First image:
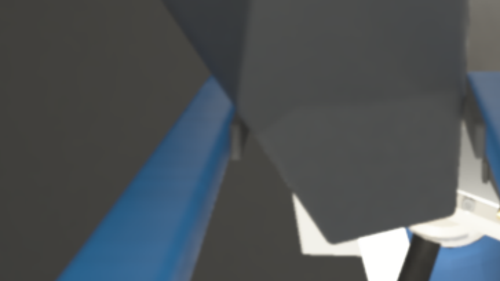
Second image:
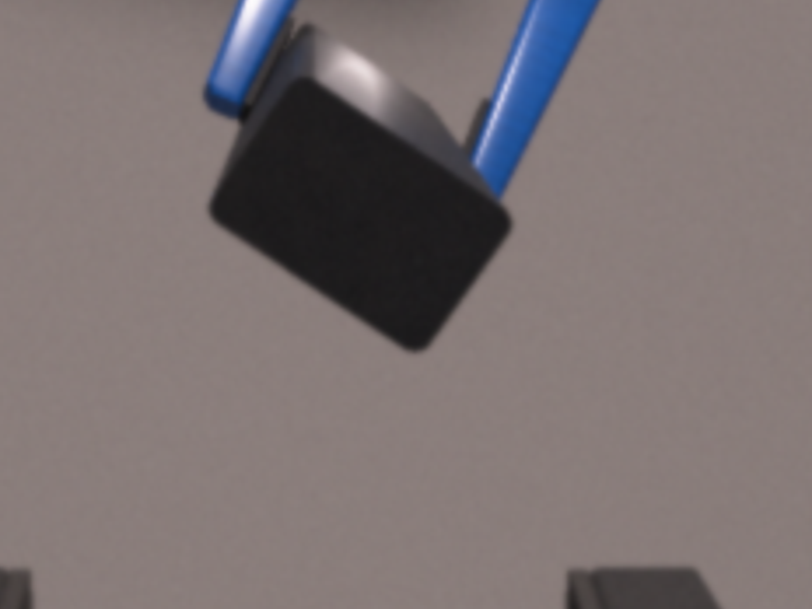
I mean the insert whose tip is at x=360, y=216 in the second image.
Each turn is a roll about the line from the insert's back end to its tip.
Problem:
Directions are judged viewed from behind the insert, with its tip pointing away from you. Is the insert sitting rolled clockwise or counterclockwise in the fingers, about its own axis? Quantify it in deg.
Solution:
12° counterclockwise
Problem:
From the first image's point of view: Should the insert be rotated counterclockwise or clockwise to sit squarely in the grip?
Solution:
clockwise
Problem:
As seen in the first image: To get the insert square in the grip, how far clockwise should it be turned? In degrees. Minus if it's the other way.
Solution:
+12
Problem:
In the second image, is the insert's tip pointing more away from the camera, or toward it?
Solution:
toward
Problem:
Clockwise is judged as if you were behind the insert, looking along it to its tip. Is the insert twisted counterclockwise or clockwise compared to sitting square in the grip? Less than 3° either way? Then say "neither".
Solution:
counterclockwise
